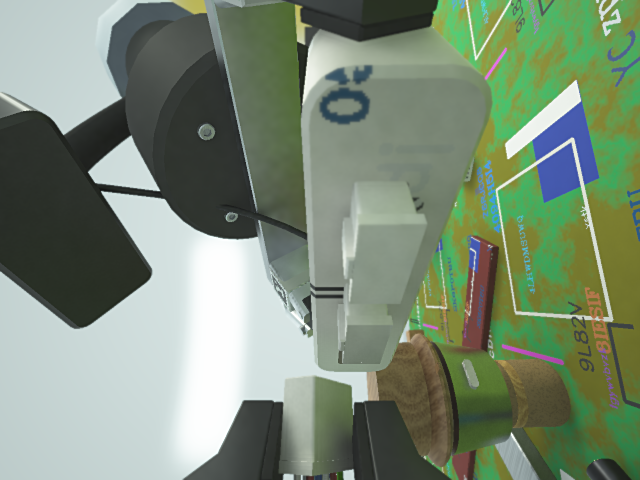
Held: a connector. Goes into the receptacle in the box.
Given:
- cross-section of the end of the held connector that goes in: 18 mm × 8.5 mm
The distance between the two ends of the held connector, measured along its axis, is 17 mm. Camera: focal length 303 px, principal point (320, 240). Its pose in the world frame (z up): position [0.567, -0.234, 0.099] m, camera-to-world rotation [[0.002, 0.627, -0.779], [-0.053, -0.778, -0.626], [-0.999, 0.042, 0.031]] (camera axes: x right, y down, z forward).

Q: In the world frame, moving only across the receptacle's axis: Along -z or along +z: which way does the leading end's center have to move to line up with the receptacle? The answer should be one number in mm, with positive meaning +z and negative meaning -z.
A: -9.3
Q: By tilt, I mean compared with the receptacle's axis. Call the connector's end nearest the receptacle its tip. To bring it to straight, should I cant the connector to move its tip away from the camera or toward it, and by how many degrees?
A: Tip away from the camera, 10.4°
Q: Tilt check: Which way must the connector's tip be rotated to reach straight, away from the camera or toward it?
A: The tip must be rotated 10.4° away from the camera.
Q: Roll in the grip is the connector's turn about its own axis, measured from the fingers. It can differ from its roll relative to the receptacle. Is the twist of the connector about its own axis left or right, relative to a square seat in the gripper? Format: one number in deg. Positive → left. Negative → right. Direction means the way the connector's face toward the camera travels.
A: +31.5
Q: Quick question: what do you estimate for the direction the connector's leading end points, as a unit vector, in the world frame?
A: [-0.95, 0.31, -0.02]
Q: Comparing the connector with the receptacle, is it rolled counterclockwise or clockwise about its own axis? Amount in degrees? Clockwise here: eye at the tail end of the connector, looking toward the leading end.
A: counterclockwise, 31.5 degrees
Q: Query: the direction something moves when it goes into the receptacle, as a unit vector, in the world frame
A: [-0.99, 0.13, -0.01]
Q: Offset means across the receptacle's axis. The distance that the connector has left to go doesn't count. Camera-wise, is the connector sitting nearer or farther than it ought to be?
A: nearer
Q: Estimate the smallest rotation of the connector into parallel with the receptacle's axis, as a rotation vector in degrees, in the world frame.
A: [0, 1, 10]
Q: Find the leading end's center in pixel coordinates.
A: (320, 381)
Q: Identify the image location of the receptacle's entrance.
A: (353, 352)
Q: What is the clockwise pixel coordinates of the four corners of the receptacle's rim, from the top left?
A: (339, 338), (371, 338), (364, 363), (337, 363)
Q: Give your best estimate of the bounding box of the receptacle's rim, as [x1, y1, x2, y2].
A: [337, 338, 371, 363]
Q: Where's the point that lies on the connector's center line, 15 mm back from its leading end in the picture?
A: (319, 457)
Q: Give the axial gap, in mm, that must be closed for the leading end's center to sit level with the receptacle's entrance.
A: 13.6 mm
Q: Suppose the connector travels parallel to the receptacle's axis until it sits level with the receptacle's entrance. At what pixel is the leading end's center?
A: (320, 329)
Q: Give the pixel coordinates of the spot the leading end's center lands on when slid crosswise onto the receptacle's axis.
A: (356, 400)
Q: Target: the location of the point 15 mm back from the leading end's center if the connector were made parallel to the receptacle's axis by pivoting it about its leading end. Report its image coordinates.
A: (319, 457)
